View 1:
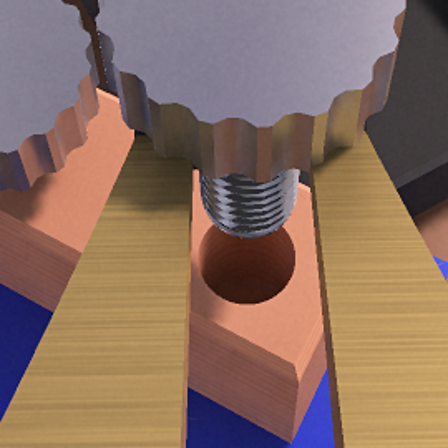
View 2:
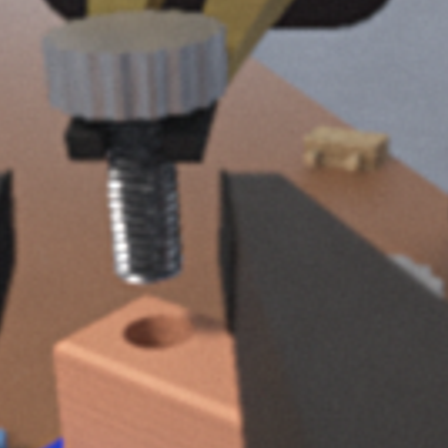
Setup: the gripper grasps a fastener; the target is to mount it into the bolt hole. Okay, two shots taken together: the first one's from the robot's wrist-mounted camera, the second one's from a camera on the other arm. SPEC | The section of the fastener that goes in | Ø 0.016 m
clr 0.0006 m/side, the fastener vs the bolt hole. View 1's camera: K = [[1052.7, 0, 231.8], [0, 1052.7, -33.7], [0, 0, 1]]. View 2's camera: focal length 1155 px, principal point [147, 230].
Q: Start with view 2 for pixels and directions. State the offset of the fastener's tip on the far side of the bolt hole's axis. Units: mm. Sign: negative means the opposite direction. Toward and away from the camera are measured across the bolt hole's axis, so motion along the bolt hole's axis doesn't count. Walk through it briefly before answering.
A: View 2: tip at [149, 270], bolt hole at [158, 331]
View 1: tip at [248, 195], bolt hole at [246, 256]
Let g be the gap along the axis, d the offset away from view 2's camera, and s the offset to the right in view 2
s ≈ -1.2 mm
In view 2 it looks 13.9 mm out along the axis: 0.88 g + 0.47 d = 13.9
In view 1 it looks 9.7 mm out along the axis: 0.4 g - 0.88 d - 0.25 s = 9.7
Solving: g = 17.3 mm, d = -2.8 mm
Answer: -2.8
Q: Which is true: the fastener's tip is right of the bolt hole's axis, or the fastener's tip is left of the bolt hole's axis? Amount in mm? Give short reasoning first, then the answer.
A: Tip at [149, 270], bolt hole at [158, 331]
Gap along the axis ≈ 17.2 mm
Pushed straight in, it lands at [154, 337]
Its miss has a component of 4.9 px left
Scale that way ≈ 4.28 px/mm
Offset = 4.9 / 4.28 = 1.1 mm
Answer: left, 1.1 mm
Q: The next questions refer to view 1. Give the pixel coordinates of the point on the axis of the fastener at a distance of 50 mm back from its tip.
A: [249, 15]
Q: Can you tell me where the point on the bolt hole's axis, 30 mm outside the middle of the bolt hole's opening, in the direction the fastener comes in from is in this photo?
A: [246, 176]
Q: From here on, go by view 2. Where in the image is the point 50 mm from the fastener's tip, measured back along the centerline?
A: [134, 54]
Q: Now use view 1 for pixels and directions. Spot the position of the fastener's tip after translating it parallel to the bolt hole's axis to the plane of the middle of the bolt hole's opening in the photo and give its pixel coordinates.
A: [248, 240]
